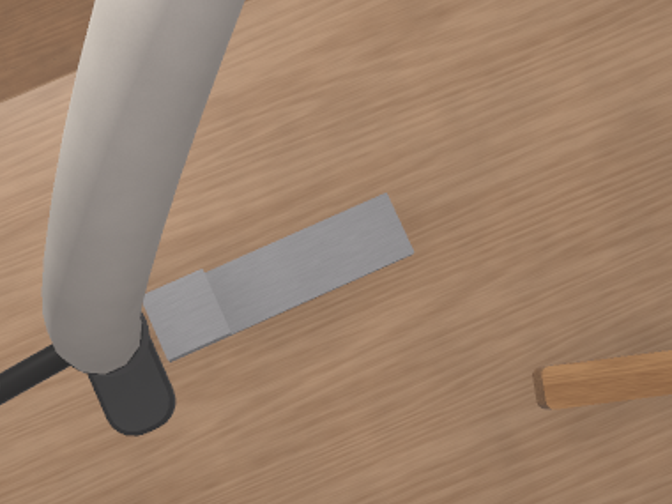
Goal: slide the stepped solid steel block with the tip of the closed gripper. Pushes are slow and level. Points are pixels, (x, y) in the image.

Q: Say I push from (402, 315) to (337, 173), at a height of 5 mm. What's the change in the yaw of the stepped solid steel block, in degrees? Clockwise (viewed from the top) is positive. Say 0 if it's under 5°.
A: -36

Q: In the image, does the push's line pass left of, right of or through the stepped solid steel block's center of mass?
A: Right of it

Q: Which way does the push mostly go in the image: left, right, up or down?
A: up
